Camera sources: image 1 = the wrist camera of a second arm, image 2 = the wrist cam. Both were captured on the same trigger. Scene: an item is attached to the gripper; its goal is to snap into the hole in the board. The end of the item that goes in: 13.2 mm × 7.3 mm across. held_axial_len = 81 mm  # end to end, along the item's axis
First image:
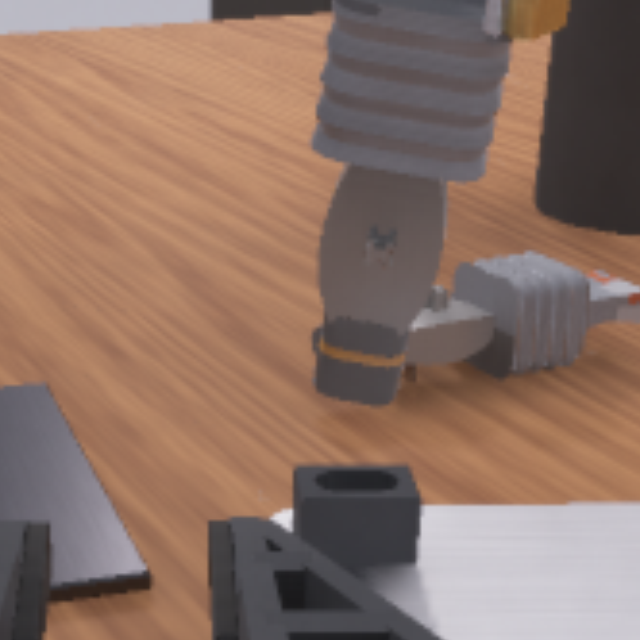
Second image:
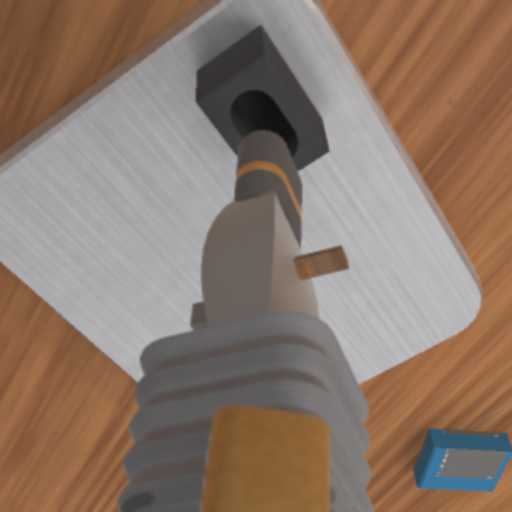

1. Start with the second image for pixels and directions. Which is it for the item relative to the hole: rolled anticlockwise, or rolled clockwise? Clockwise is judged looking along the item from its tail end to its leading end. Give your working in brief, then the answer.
Across its leading end, its midline runs from [249, 173] to [293, 160]
Matched to the hole, that would run from [251, 177] to [290, 156]
So it's rolled about 13° clockwise
So: Clockwise
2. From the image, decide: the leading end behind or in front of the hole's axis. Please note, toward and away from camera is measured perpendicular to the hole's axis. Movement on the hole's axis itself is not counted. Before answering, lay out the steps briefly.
The second image: leading end at [270, 166], hole at [265, 128]
The first image: leading end at [353, 390], hole at [356, 480]
Let g be the gap along the axis, d the offset away from the second image's camera, and s the offset to the right in the second image
s ≈ 0.2 mm
In the second image it looks 5.2 mm out along the axis: 0.44 g + 0.9 d = 5.2
In the first image it looks 13.9 mm out along the axis: 0.9 g - 0.14 d + 0.41 s = 13.9
Solving: g = 15.1 mm, d = -1.6 mm
So: In front
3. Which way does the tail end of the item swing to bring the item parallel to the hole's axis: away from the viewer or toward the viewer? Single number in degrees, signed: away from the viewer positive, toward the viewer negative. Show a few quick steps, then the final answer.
If it were straight, the item would be seen about 28° from end-on
It's seen about 38° from end-on
Its tail end leans 38 - 28 = 10° away from the viewer, so its leading end points toward the viewer
So: -10
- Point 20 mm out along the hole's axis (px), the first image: [364, 363]
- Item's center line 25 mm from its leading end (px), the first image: [381, 244]
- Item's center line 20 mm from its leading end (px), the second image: [265, 264]
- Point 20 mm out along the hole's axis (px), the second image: [272, 193]
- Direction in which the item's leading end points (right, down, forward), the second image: [0.01, -0.84, 0.55]
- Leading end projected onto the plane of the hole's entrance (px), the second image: [265, 119]
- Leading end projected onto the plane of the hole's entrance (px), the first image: [348, 478]
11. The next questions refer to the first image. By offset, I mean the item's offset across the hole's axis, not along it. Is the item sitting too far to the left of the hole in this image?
Yes
